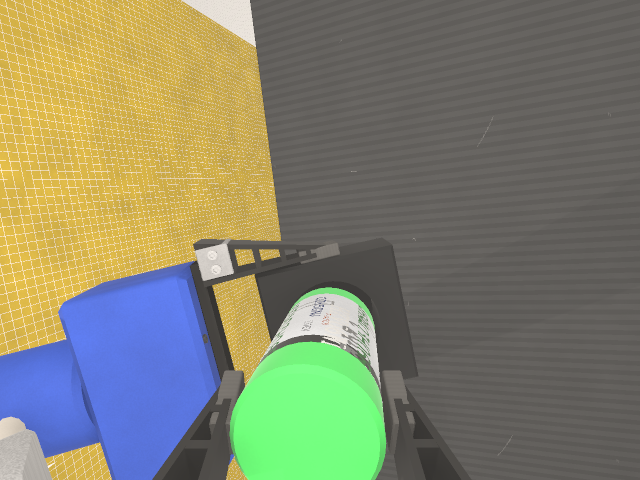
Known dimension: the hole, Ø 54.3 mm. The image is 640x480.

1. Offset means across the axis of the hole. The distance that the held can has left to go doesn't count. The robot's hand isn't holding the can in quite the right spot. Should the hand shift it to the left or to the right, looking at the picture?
It should shift it to the right.
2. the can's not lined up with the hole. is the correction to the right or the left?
to the right
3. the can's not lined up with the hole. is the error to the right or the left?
to the left
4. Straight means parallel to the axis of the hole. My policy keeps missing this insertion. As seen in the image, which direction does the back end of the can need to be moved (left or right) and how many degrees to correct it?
Right, 7 degrees
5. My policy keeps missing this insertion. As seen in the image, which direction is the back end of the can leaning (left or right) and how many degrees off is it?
Left, 7 degrees
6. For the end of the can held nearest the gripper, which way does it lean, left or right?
left
